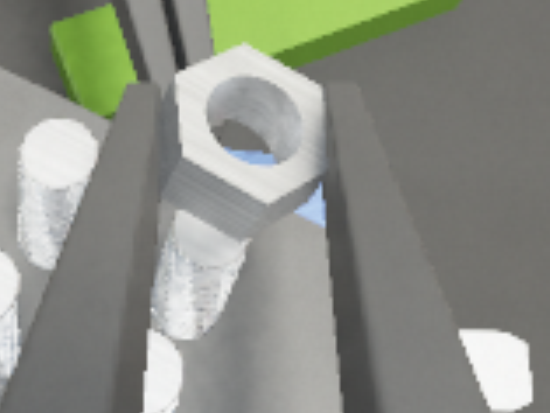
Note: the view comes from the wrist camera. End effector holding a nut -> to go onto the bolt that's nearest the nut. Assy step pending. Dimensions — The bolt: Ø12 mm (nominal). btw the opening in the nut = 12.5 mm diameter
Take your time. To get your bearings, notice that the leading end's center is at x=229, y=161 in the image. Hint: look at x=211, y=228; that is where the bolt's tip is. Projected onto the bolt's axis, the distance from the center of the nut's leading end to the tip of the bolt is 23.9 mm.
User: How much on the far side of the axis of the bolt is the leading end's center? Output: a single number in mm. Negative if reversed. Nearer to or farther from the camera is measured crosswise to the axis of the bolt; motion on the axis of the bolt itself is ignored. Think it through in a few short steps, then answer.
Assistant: Leading end at x=229, y=161, bolt at x=211, y=228
Gap along the axis ≈ 23.9 mm
Pushed straight on, it lands at x=203, y=235
Its miss has a component of 9.2 px to the near side
Scale that way ≈ 6.61 px/mm
Offset = 9.2 / 6.61 = 1.4 mm
So: -1.4

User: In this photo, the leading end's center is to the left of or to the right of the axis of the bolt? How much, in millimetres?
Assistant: left, 0.8 mm

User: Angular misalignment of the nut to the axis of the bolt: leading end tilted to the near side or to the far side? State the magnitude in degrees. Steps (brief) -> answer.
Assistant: If it were straight, the nut would be seen about 27° from end-on
It's seen about 35° from end-on
Its tail end leans 35 - 27 = 8° to the far side, so its leading end points to the near side
So: near side, 8°

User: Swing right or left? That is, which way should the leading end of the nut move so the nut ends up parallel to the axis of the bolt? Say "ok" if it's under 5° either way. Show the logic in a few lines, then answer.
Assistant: Leading end at x=229, y=161
10 mm back along its center line: x=254, y=120
If it were straight, that would be at x=241, y=124
The difference has a component of 10.9 px right
At about 8.33 px/mm, that's 10.9 / 8.33 = 1.3 mm
Its tail end leans asin(1.3 / 10) = 7° that way, so its leading end points left
So: right
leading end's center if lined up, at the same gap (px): x=238, y=153
